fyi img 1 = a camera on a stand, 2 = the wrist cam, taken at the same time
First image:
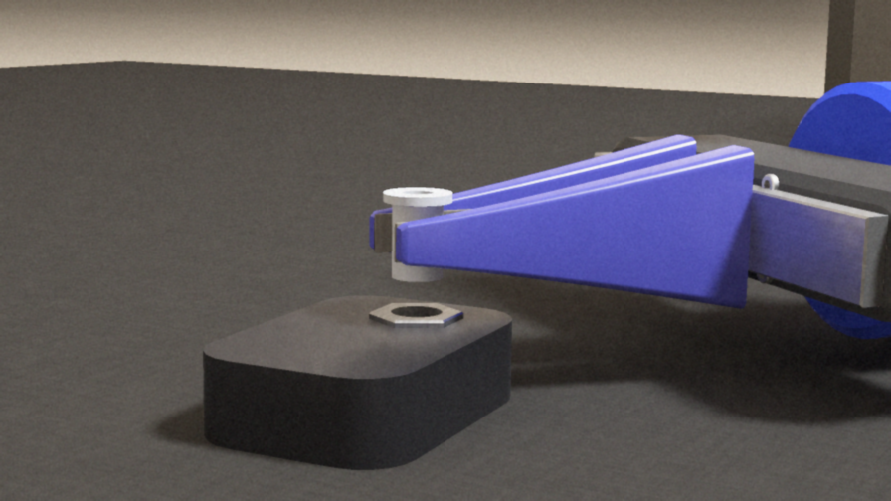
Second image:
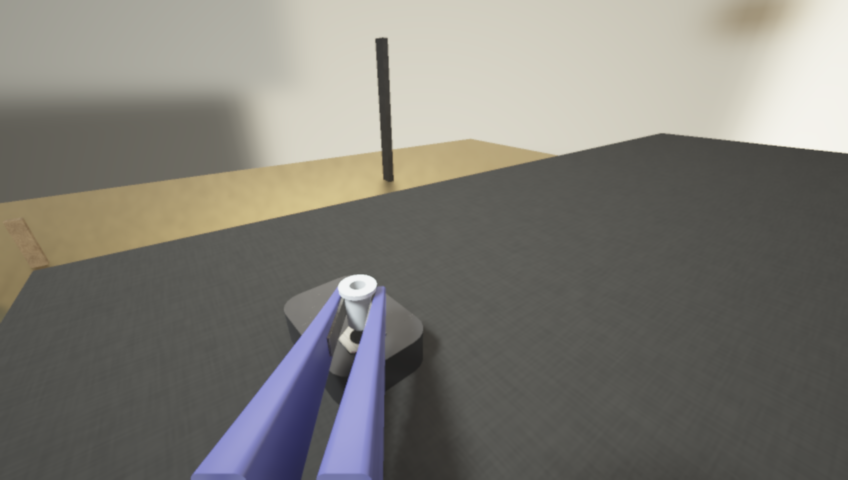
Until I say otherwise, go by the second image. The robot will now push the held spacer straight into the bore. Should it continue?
Yes. It's lined up and straight, so push it straight in.
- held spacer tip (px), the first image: (417, 277)
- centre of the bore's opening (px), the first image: (416, 311)
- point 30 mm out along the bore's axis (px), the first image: (418, 181)
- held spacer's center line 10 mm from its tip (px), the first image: (417, 233)
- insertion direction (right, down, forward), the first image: [-0.02, 0.98, 0.18]
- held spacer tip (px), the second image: (360, 321)
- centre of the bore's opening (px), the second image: (362, 335)
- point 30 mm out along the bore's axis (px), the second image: (356, 279)
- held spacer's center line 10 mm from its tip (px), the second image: (359, 303)
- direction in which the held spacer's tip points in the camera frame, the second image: [-0.01, 0.90, 0.45]
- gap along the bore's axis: 8.0 mm
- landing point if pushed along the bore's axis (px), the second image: (362, 335)
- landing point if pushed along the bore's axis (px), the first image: (416, 311)
